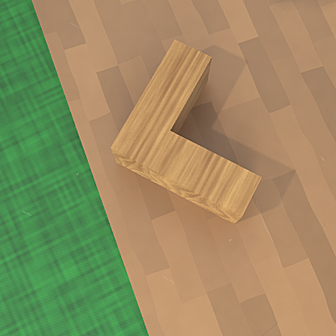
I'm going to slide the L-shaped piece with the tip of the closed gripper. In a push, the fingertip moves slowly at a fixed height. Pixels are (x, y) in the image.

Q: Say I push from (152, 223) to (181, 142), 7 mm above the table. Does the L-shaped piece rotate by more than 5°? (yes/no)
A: no
